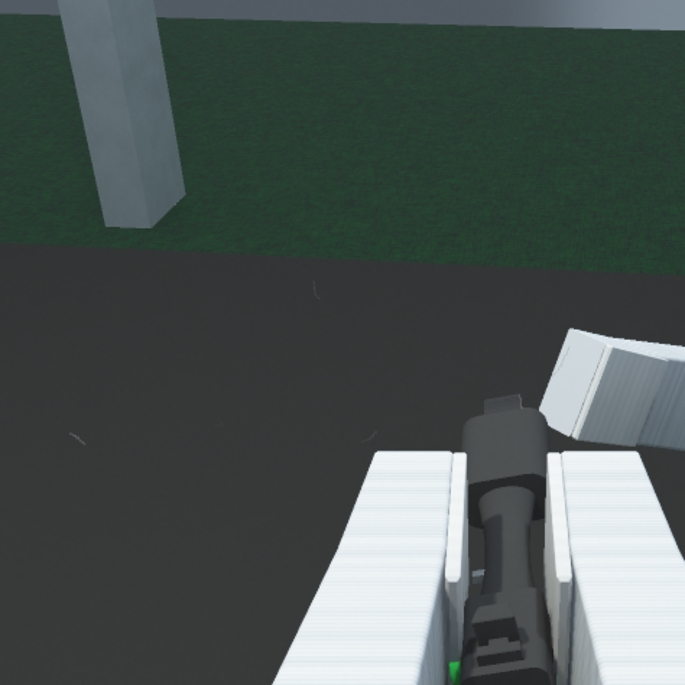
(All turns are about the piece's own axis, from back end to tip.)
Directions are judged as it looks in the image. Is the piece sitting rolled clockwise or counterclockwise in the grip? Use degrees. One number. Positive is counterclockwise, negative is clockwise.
12

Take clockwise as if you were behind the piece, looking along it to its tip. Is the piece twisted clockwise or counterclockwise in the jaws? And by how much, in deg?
counterclockwise, 12°

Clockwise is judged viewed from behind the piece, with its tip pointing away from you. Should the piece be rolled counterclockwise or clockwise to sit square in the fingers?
clockwise

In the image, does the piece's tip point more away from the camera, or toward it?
away

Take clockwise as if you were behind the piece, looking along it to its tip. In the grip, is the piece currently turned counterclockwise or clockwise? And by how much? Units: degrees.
counterclockwise, 12°
